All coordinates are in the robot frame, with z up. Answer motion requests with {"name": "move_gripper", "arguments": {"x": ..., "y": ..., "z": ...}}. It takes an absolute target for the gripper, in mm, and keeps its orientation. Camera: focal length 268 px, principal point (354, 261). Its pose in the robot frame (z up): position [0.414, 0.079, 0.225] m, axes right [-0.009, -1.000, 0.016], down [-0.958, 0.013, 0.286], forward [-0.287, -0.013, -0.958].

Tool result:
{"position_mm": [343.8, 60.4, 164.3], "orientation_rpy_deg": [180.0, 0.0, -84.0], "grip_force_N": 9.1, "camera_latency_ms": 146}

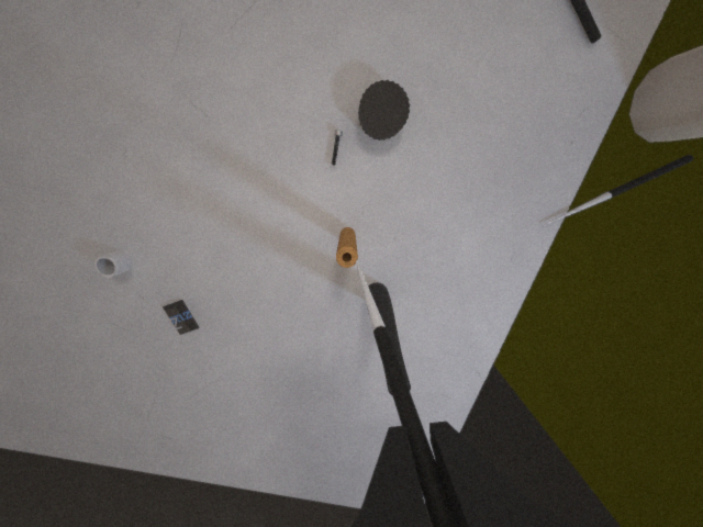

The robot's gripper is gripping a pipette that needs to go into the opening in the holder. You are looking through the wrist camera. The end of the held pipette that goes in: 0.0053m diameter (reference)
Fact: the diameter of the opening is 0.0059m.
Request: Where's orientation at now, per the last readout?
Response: [180.0, 0.0, -84.0]
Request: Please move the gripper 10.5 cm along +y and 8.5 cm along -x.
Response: {"name": "move_gripper", "arguments": {"x": 258.8, "y": 165.4, "z": 164.3}}
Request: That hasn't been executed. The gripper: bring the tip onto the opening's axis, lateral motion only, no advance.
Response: {"name": "move_gripper", "arguments": {"x": 345.4, "y": 66.0, "z": 164.3}}
